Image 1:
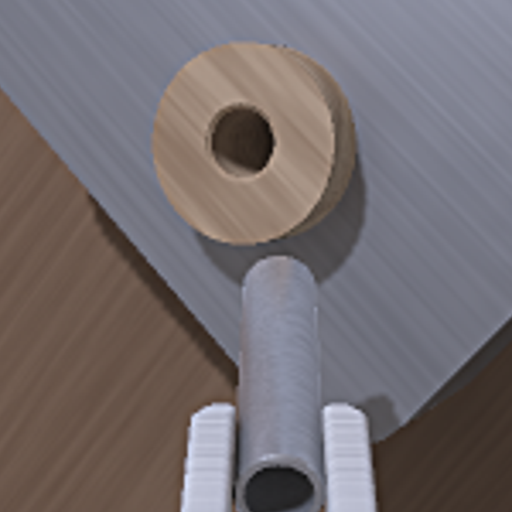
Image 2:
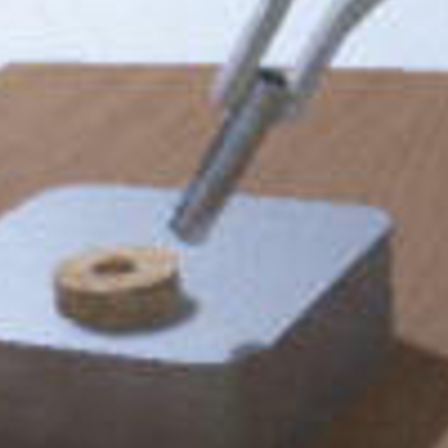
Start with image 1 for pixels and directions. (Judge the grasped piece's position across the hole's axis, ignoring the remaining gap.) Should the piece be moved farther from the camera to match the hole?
Yes
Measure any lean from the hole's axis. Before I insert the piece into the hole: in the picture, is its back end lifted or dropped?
Dropped
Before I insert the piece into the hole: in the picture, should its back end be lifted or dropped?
Lifted
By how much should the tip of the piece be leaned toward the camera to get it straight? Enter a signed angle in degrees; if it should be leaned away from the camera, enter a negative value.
21°
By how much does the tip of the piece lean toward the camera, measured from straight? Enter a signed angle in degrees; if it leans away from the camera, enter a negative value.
-21°
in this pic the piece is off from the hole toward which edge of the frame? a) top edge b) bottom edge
b
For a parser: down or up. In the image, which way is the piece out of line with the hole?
down
